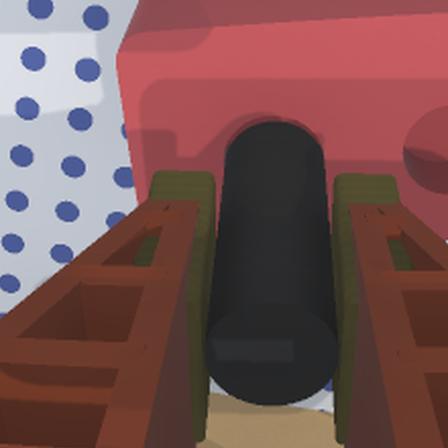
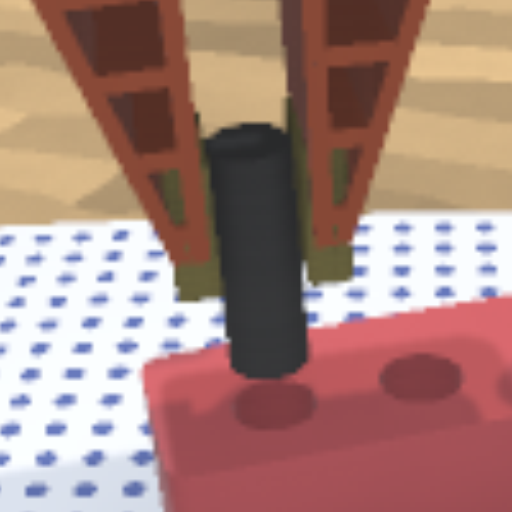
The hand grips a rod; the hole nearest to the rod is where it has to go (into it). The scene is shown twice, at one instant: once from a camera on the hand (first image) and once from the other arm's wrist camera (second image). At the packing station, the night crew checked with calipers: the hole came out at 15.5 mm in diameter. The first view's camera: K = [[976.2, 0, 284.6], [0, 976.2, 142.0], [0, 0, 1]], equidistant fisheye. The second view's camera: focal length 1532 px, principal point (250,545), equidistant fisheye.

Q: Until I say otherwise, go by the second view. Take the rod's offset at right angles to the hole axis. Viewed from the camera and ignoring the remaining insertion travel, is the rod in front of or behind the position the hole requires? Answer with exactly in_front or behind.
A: behind
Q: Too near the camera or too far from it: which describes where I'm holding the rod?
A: Too far from it.
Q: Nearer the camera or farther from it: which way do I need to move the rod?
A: Nearer the camera.
